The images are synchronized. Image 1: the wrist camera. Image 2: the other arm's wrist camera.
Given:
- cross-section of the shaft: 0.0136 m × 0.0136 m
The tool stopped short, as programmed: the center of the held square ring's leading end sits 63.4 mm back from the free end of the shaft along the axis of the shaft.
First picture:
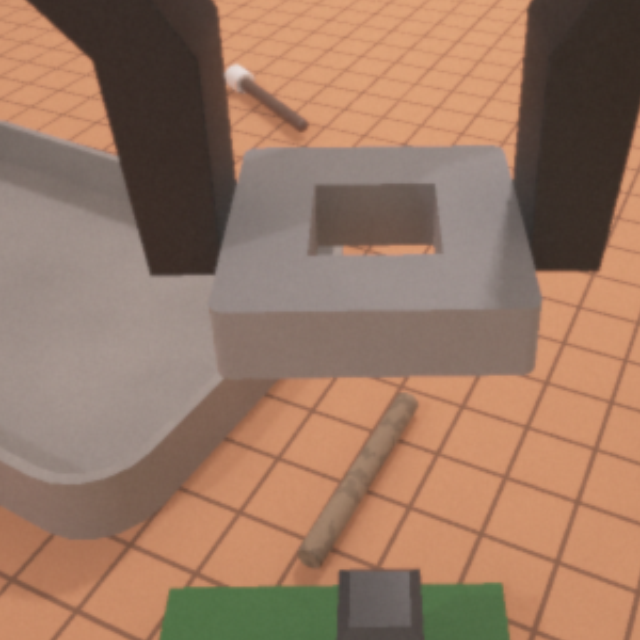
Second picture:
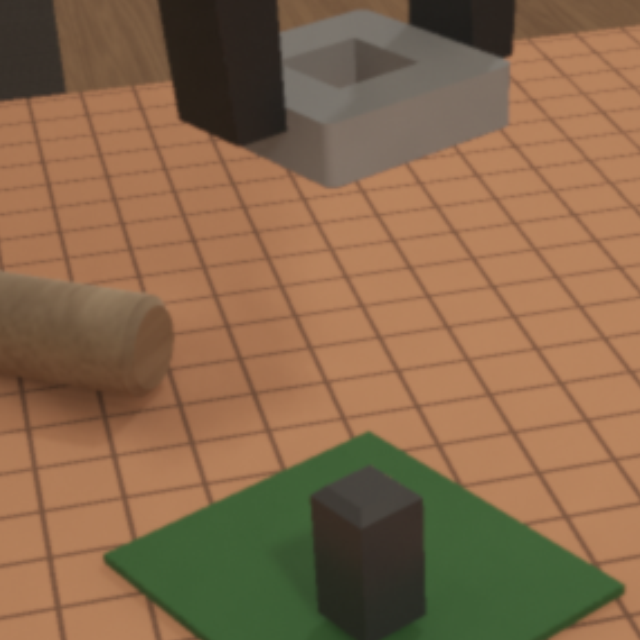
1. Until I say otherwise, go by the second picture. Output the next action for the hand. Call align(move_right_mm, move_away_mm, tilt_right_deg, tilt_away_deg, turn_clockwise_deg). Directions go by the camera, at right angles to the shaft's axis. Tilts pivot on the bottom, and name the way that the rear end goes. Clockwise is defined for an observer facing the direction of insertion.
align(-0.1, -0.1, 0, 0, 0)
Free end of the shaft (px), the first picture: (379, 598)
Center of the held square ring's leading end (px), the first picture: (375, 281)
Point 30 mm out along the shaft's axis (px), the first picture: (378, 469)
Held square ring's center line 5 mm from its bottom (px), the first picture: (375, 247)
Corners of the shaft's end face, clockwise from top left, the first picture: (350, 572), (409, 571), (411, 626), (349, 627)
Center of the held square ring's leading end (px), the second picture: (349, 124)
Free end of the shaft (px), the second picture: (365, 486)
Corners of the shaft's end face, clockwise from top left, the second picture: (325, 485), (369, 464), (406, 487), (362, 509)
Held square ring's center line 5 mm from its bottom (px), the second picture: (348, 91)
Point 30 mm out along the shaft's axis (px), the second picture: (358, 327)
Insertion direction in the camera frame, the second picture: [0.03, 0.83, 0.56]
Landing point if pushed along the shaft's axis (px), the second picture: (366, 486)
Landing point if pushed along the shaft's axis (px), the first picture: (379, 598)
